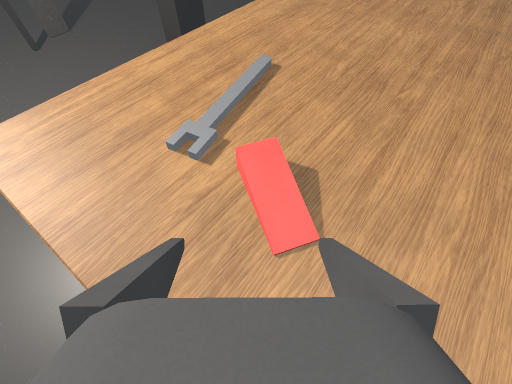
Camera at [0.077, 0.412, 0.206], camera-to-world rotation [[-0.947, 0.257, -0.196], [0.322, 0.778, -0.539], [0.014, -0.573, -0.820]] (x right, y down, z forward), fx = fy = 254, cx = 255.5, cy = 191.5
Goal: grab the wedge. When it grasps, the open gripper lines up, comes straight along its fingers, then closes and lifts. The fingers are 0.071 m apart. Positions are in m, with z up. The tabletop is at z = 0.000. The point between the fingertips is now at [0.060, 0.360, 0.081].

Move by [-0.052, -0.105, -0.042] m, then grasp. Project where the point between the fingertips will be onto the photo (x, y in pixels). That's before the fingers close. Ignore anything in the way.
[269, 144]

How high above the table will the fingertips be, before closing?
0.039 m

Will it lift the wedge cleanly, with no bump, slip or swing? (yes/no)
no
